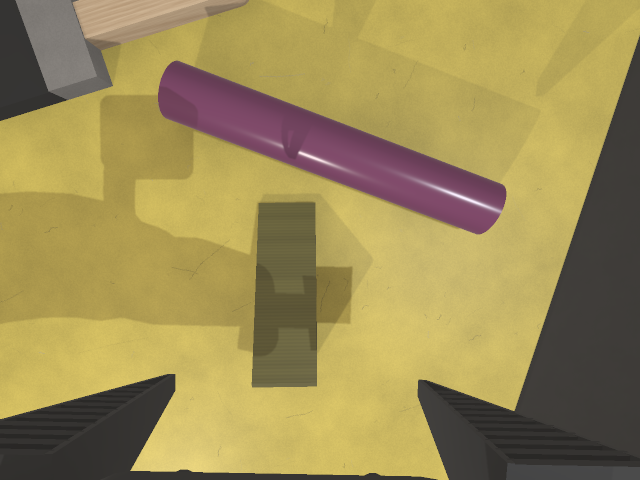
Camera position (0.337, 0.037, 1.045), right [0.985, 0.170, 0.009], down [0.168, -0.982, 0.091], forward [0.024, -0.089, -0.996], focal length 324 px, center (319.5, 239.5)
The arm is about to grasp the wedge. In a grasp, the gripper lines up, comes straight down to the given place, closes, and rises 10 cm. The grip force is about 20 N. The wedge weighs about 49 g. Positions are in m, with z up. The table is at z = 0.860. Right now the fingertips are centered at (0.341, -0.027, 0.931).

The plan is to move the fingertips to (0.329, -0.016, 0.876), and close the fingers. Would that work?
Yes.

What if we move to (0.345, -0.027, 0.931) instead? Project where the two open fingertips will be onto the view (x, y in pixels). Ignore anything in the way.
(187, 384) and (429, 389)

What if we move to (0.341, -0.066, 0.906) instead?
(188, 434) and (384, 438)

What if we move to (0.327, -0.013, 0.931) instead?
(142, 339) and (388, 345)

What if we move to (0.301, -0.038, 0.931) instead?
(61, 394) and (304, 399)

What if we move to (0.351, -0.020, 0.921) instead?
(215, 355) and (438, 360)

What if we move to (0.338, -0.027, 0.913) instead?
(186, 358) and (397, 363)

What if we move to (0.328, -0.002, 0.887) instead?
(194, 284) and (375, 288)
